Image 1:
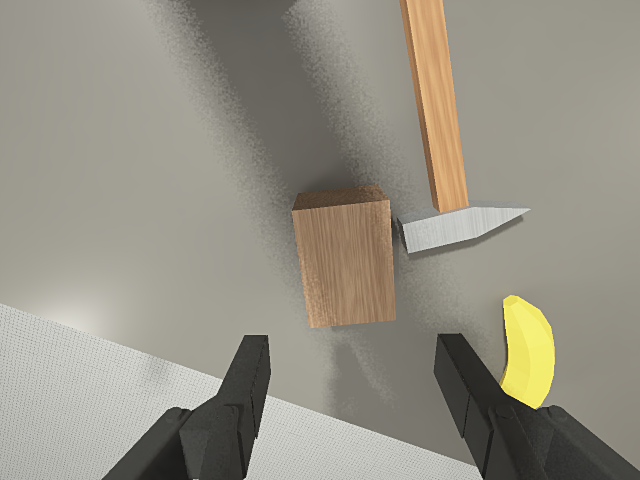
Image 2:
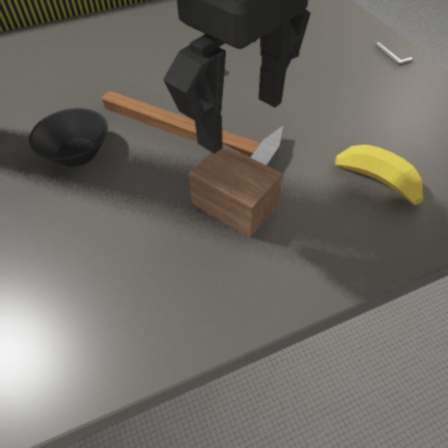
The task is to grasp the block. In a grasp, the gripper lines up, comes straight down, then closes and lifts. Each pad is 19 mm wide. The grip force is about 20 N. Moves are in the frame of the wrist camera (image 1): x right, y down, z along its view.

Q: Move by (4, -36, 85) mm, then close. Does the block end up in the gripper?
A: Yes.

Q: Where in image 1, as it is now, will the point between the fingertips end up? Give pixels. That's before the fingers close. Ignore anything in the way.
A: (346, 257)

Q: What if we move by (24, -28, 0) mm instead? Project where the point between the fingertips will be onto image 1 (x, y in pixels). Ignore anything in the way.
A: (409, 287)

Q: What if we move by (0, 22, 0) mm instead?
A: (352, 405)

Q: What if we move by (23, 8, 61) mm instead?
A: (380, 334)

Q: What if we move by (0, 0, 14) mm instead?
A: (349, 343)
